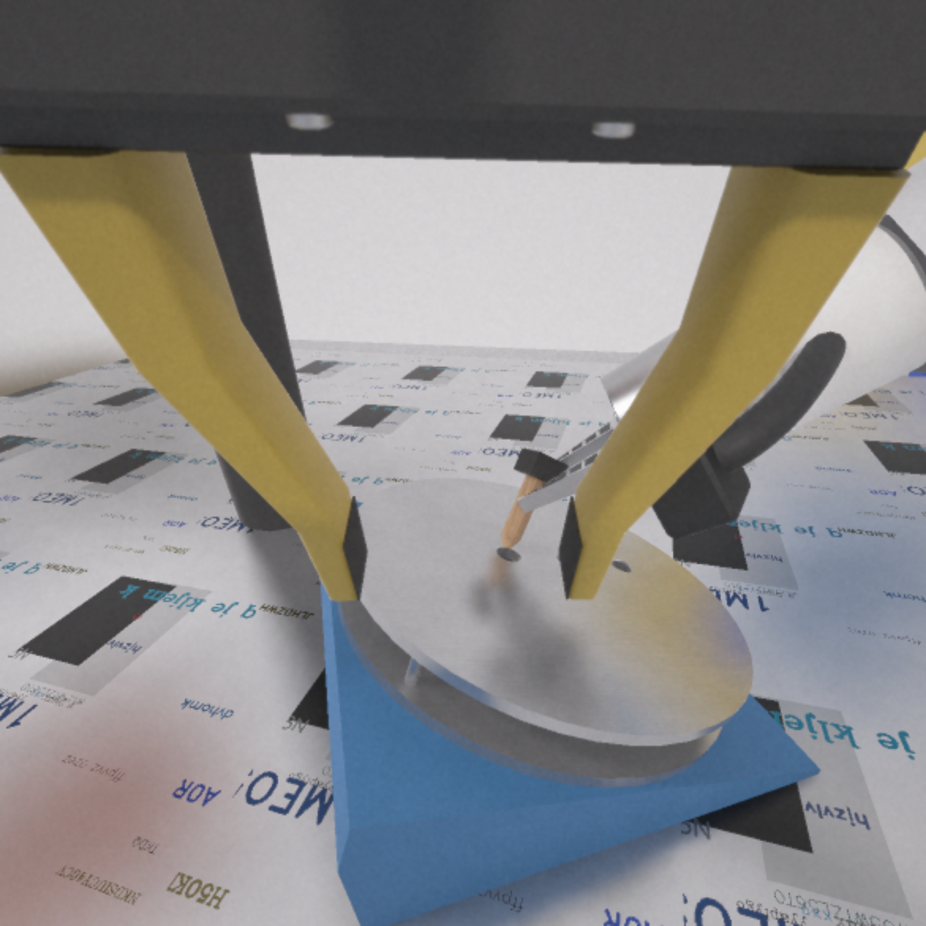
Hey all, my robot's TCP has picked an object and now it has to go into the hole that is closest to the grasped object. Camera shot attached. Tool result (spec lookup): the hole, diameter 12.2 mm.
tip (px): (506, 547)
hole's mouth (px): (508, 554)
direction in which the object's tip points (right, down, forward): [-0.39, 0.91, 0.12]
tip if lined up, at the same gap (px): (509, 552)
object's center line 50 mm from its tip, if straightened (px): (538, 460)
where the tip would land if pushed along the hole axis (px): (505, 548)

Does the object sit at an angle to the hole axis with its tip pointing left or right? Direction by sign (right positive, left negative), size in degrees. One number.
-2.9

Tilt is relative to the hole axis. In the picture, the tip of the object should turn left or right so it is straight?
right

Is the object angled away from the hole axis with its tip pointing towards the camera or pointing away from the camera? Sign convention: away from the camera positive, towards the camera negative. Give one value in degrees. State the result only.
-21.1

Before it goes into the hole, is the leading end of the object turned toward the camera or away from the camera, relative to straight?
toward

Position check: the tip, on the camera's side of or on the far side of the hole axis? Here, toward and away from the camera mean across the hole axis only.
far side

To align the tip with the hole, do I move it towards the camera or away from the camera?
towards

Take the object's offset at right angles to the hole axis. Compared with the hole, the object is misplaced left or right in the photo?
Left
